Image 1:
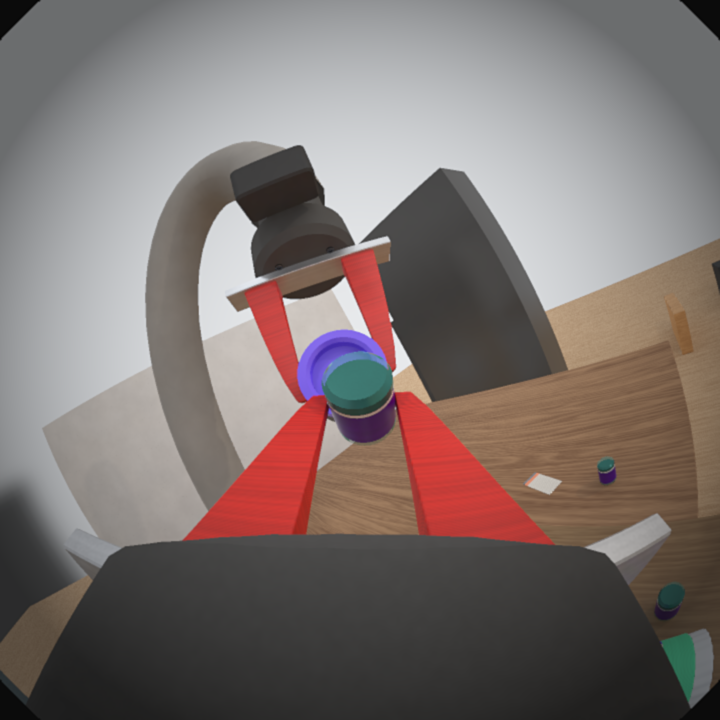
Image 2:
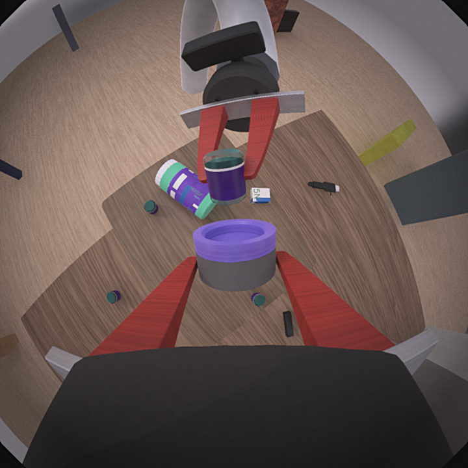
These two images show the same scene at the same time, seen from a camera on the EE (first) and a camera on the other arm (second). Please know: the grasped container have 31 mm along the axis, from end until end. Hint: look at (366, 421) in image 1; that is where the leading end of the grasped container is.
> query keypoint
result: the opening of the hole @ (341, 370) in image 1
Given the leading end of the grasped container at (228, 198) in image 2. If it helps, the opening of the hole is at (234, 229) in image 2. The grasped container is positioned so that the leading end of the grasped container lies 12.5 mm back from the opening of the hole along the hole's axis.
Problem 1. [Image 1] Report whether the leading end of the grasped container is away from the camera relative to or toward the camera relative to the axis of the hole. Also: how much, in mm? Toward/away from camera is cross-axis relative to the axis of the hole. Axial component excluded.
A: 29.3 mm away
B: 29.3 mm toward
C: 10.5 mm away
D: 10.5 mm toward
B

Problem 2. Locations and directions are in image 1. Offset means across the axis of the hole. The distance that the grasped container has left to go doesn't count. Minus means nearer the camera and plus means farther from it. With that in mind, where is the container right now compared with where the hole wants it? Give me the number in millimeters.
-29.3 mm

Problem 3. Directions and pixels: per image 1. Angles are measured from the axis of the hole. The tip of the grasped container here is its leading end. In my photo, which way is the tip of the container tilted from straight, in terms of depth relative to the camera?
Toward the camera

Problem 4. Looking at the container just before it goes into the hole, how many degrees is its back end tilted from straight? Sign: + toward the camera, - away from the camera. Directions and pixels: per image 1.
-20°
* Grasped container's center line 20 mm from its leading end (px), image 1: (360, 393)
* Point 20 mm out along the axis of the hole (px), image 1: (335, 353)
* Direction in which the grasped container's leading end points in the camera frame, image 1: [0.13, 0.65, 0.74]
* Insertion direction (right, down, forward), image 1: [0.06, 0.37, 0.93]
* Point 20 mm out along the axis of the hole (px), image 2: (231, 191)
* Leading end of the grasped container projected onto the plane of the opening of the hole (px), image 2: (230, 216)
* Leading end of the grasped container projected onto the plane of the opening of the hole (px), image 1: (368, 426)

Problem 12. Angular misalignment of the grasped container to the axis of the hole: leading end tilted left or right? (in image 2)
Right
